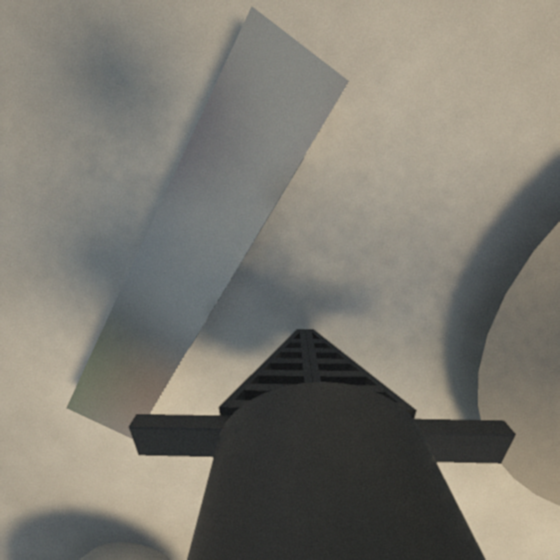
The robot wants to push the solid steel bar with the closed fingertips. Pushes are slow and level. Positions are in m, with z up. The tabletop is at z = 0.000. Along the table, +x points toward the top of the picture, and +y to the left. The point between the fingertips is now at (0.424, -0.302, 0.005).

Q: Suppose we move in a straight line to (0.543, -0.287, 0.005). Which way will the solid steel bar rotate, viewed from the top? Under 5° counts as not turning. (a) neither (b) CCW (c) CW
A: b

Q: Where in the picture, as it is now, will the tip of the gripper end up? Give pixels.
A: (279, 93)

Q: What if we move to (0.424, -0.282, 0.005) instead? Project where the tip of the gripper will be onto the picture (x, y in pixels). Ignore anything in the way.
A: (270, 334)
